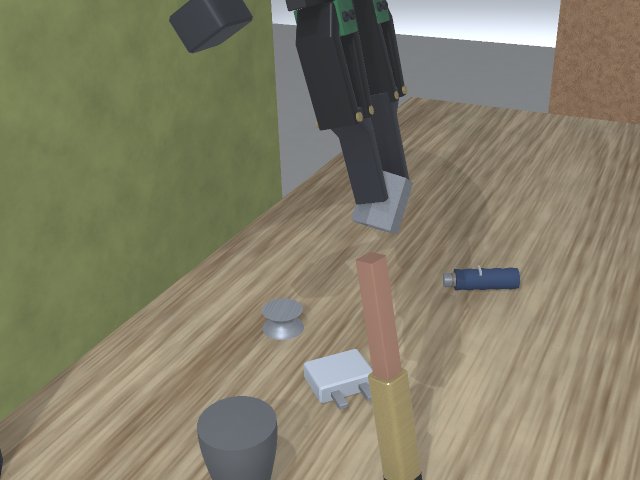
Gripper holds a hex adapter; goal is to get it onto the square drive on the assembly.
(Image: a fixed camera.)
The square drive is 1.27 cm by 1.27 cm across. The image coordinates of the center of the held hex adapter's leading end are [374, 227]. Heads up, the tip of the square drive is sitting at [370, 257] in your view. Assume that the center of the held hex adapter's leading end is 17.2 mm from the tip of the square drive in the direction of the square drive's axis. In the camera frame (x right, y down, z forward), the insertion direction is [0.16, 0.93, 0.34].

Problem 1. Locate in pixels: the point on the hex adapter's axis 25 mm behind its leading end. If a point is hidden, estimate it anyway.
[387, 184]
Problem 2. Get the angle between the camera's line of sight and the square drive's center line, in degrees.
68 degrees
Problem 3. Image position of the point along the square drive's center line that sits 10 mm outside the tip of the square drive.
[368, 241]
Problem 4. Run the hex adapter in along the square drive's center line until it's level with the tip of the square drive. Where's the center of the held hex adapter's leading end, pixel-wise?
[378, 255]
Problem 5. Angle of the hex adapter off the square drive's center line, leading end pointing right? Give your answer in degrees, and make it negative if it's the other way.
-25
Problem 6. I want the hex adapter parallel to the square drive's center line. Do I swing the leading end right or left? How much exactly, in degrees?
Right, 25 degrees
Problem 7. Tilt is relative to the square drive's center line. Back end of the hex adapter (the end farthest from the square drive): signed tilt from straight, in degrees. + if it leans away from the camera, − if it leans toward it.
23°
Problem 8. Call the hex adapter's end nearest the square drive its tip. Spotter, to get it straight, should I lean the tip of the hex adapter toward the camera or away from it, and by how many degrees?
Away from the camera, 23°
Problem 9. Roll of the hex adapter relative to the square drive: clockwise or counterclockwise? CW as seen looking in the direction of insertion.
Counterclockwise
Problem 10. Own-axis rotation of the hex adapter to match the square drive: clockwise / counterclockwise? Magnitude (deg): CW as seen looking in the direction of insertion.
Clockwise, 20 degrees
